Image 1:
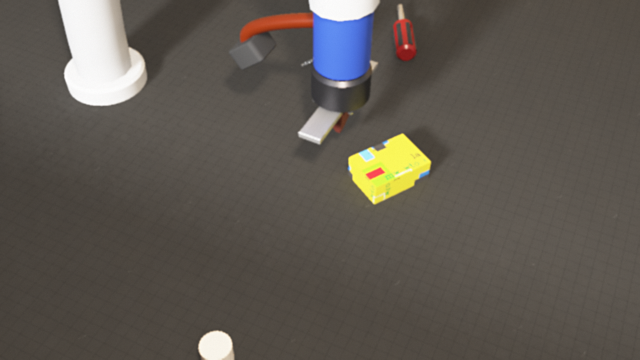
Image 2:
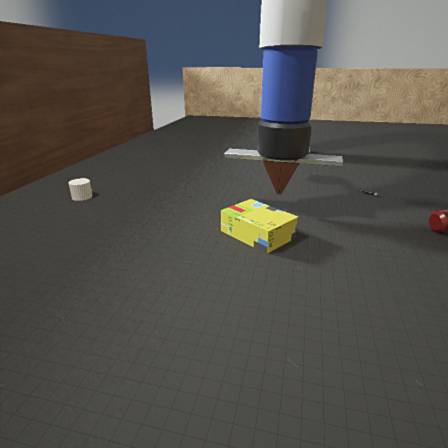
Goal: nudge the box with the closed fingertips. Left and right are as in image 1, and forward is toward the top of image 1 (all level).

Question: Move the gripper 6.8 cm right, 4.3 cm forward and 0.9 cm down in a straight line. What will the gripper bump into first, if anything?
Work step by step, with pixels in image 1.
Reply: Path of the gripper's tip: [339, 131] to [400, 110]
Height above the table: 2.5 cm to 1.6 cm
Nothing is in the way.
Answer: Nothing
